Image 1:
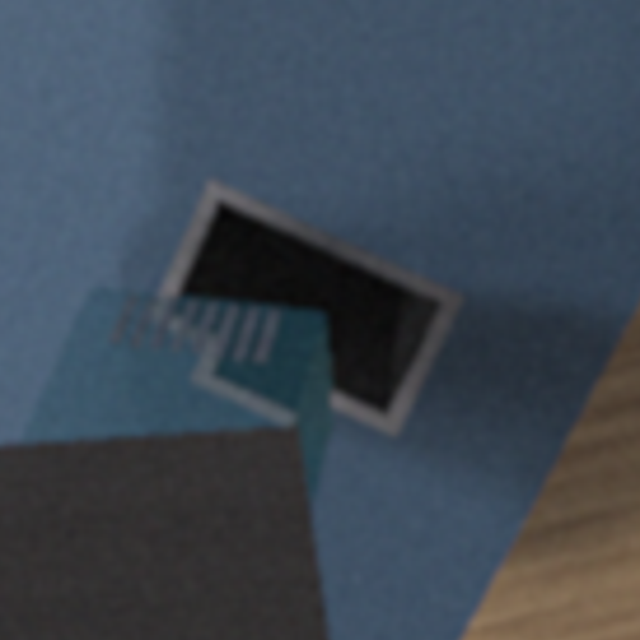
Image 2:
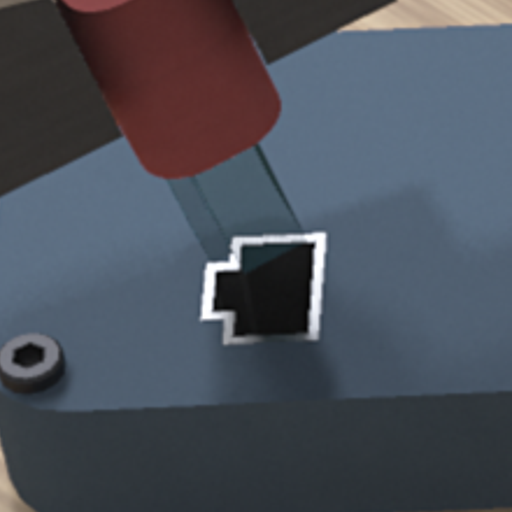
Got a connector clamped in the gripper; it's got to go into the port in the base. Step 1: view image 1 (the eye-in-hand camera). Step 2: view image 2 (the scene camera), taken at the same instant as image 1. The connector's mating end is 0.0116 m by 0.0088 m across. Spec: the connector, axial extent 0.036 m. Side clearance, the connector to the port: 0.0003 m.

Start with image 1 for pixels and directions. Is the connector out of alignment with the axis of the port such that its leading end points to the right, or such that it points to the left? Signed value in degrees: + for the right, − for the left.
2

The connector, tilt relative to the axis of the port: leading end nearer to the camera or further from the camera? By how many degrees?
12 degrees nearer

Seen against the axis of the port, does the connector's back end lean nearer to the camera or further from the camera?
Further

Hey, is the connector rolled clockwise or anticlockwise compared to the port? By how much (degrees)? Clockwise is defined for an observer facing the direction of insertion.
25 degrees anticlockwise

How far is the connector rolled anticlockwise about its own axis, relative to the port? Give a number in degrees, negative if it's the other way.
25
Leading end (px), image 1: [212, 350]
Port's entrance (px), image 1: [303, 307]
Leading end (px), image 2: [256, 223]
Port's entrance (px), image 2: [274, 288]
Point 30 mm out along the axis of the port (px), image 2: [231, 59]
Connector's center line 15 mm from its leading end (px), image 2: [200, 113]
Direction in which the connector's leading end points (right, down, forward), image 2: [0.22, 0.67, 0.71]
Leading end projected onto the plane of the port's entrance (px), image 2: [263, 262]
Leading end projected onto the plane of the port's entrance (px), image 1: [229, 297]
